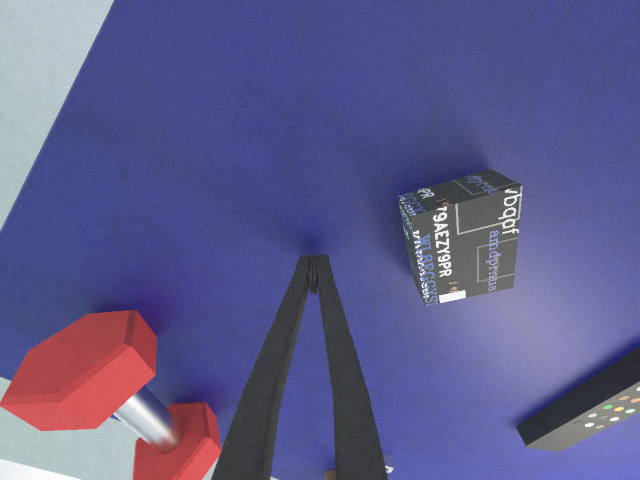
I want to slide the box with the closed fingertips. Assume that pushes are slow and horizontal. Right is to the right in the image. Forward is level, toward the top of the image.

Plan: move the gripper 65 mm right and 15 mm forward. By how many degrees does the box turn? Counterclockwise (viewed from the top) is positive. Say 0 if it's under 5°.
0

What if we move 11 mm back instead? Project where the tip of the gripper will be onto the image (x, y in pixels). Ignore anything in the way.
(315, 275)
